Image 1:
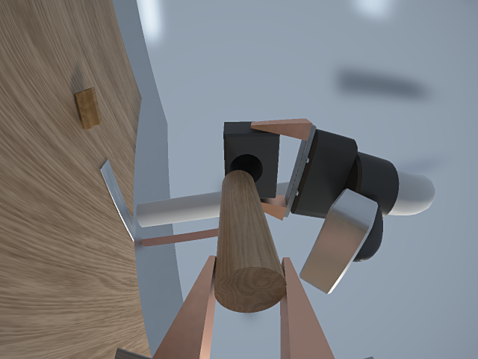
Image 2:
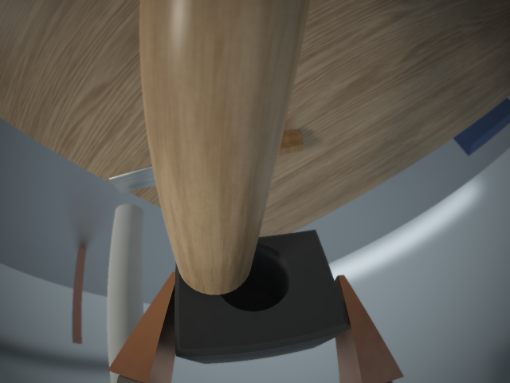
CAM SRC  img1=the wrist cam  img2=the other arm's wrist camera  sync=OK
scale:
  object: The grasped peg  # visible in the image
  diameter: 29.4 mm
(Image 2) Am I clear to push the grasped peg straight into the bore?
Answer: Not yet. Swing the grasped peg's rear end 7 deg to the left, pivoting on its tip. Move the grasped peg 14 mm to the right and 8 mm toward the viewer. Then slide it straight in.
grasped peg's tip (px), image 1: (238, 185)
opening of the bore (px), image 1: (246, 170)
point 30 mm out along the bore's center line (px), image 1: (249, 185)
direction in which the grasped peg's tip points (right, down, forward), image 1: [-0.04, -0.33, 0.94]
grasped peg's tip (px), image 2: (214, 260)
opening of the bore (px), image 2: (252, 275)
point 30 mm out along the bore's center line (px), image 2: (254, 230)
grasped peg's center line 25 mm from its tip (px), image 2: (213, 220)
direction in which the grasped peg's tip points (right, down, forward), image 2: [-0.13, 0.73, 0.67]
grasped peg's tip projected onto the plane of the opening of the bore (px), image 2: (214, 262)
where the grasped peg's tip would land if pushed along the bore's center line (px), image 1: (238, 184)

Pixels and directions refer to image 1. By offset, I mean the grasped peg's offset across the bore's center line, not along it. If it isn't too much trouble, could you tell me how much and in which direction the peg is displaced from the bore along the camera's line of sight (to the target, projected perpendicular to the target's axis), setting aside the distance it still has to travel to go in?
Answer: 13 mm away from the camera

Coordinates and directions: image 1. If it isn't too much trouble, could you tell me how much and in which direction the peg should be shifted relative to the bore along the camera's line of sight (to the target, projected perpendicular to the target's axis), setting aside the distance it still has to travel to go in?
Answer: 13 mm toward the camera
